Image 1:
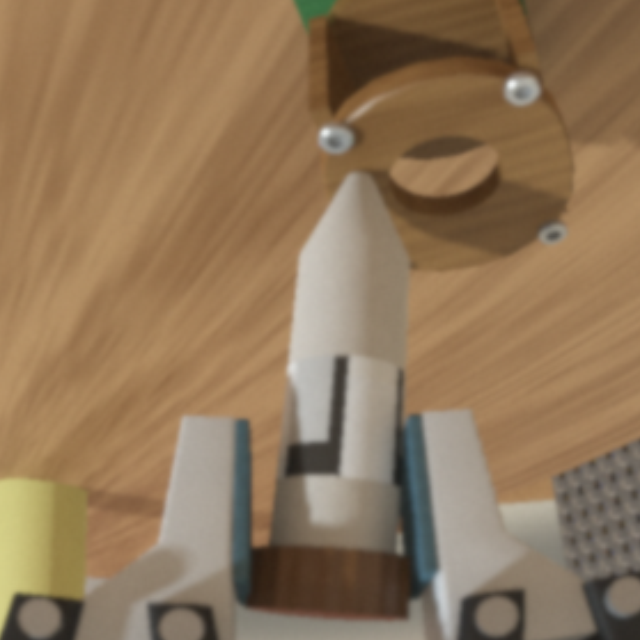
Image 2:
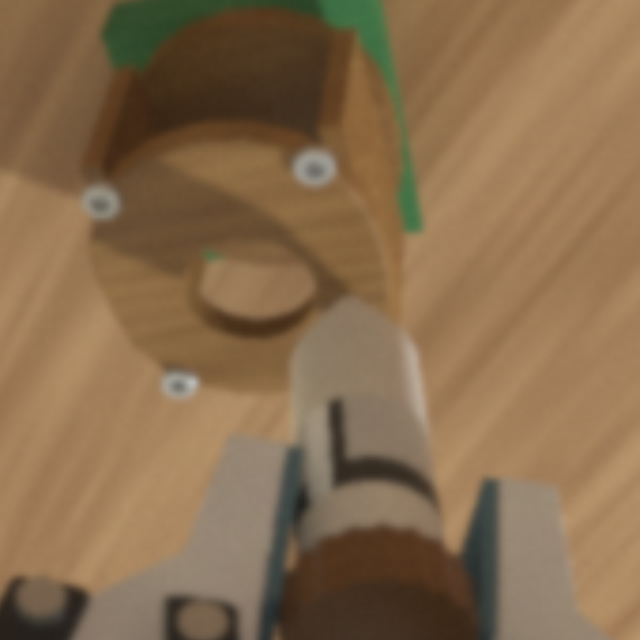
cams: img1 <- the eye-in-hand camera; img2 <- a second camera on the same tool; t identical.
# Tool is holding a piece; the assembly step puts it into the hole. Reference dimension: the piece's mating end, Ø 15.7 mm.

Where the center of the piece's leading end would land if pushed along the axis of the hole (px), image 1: [359, 176]
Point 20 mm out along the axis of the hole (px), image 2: [231, 399]
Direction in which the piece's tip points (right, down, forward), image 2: [-0.15, -0.66, 0.74]
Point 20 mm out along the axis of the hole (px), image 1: [462, 280]
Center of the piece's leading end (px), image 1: [359, 179]
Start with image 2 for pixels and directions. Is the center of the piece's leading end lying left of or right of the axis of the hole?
Right
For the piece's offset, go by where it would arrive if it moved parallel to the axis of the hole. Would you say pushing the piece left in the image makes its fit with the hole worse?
No
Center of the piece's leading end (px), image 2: [349, 308]
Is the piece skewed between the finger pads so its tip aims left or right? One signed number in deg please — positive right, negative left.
-6
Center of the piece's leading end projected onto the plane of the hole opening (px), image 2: [349, 305]
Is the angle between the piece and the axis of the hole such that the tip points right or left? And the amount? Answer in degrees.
5° left
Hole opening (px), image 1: [446, 177]
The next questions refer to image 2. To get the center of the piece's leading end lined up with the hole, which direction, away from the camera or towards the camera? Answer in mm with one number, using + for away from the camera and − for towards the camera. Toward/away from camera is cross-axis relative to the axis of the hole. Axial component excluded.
-0.4
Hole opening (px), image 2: [249, 290]
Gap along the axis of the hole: 0.6 mm
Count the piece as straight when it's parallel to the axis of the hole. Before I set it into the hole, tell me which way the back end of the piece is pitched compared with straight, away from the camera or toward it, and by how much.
Toward the camera by 12°
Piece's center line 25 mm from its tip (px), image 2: [358, 417]
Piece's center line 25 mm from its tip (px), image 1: [350, 331]
